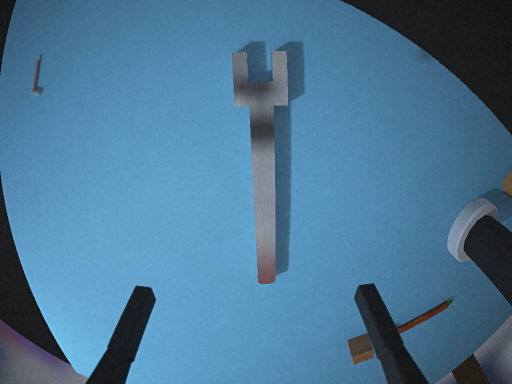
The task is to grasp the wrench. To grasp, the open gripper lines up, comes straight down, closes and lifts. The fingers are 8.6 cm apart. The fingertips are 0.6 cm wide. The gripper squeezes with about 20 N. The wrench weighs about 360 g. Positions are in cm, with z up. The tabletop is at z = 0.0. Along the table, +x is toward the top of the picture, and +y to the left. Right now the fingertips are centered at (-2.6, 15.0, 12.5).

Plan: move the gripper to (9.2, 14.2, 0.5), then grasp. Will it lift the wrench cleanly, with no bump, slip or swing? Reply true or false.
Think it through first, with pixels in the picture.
Open fingertips: (206, 40) and (321, 42)
Their height above the table: 0.5 cm
Way in: clear.
Between the pads: nothing. They close 0.7 cm to the side of it.
Answer: false

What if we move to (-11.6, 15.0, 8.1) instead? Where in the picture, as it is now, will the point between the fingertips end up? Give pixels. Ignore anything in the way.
(254, 330)

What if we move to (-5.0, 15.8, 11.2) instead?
(239, 308)

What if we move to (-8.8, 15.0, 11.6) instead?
(255, 350)

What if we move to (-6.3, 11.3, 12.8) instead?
(326, 342)

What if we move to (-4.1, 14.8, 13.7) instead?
(258, 340)

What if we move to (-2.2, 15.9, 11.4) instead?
(233, 273)

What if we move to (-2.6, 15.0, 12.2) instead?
(254, 292)

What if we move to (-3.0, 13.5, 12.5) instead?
(290, 304)
